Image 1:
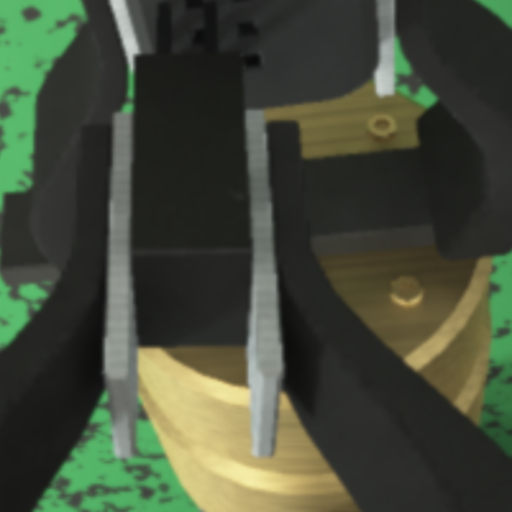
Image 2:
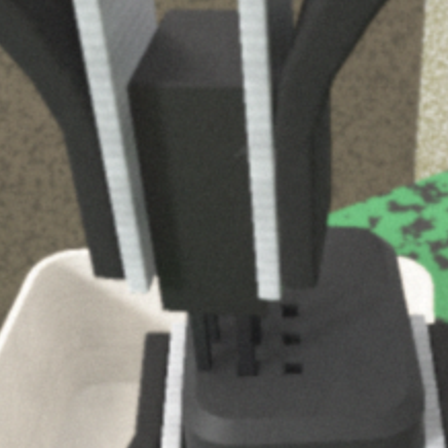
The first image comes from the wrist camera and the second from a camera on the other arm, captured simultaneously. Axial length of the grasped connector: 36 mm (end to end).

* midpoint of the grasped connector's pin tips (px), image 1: [187, 40]
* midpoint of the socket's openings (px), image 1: [224, 33]
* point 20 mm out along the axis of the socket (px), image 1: [230, 166]
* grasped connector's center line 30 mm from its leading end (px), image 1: [191, 249]
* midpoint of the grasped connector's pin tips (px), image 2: [233, 339]
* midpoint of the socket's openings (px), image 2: [269, 338]
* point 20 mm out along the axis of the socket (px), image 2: [260, 193]
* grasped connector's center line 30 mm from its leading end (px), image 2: [211, 106]
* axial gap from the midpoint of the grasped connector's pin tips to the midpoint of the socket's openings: 0 mm
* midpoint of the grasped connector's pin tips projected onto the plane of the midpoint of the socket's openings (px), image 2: [233, 340]
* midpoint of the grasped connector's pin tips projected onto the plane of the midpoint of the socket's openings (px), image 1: [187, 39]

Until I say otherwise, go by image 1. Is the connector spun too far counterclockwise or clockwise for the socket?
Clockwise

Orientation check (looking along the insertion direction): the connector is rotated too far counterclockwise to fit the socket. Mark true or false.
False

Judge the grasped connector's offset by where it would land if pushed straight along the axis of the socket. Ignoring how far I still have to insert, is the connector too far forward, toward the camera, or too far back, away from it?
It's too far back.

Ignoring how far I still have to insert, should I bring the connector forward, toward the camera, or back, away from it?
I should bring it forward.

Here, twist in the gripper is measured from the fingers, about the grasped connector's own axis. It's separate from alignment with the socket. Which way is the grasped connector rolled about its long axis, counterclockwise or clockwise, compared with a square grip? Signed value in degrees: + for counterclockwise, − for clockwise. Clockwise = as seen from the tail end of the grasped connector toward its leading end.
0

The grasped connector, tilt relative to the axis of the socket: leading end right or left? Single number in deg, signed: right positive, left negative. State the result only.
0
